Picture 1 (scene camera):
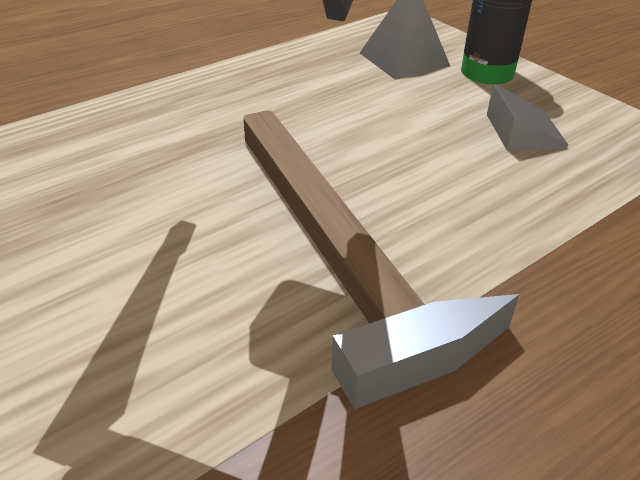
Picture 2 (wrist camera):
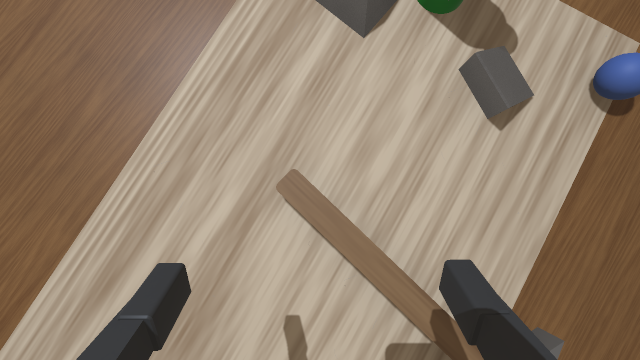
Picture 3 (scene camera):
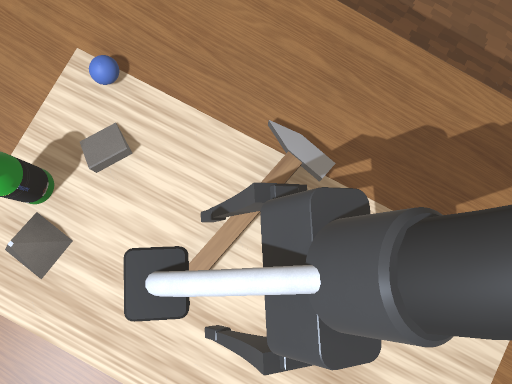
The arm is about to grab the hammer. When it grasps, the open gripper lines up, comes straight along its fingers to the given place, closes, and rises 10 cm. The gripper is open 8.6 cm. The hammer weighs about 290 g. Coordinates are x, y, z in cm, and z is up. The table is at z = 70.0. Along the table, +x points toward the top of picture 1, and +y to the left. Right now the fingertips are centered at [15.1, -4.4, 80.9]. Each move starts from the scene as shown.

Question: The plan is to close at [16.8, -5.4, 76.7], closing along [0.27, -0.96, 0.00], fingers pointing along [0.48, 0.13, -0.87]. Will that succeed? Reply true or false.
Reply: false

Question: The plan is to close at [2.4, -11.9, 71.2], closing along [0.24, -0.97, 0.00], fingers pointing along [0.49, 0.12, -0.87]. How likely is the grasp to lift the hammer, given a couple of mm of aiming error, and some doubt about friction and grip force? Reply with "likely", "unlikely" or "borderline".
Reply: unlikely

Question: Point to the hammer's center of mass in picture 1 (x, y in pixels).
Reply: [400, 324]
